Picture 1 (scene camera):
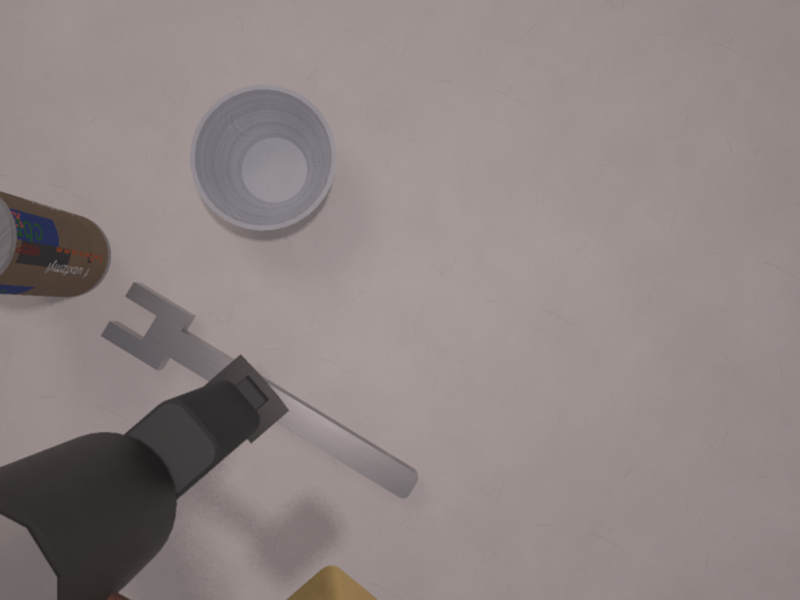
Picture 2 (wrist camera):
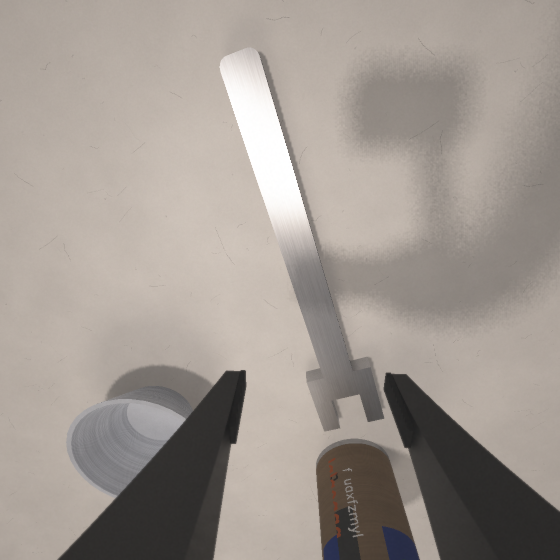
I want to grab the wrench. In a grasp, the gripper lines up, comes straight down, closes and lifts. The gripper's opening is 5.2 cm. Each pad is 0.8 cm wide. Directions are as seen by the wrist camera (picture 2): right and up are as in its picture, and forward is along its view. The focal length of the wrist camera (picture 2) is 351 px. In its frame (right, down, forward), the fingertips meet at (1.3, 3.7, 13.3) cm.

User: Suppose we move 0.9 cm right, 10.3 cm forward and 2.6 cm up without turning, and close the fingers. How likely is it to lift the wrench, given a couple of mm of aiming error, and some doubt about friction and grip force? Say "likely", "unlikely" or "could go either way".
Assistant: could go either way

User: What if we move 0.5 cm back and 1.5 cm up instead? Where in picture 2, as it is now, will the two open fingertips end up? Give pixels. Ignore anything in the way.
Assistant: (244, 340) and (388, 342)

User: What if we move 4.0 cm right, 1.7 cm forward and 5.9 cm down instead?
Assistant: (343, 504) and (466, 507)

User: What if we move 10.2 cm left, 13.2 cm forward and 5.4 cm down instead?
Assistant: (127, 400) and (195, 402)

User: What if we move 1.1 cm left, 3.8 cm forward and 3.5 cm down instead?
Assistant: (230, 427) and (338, 429)
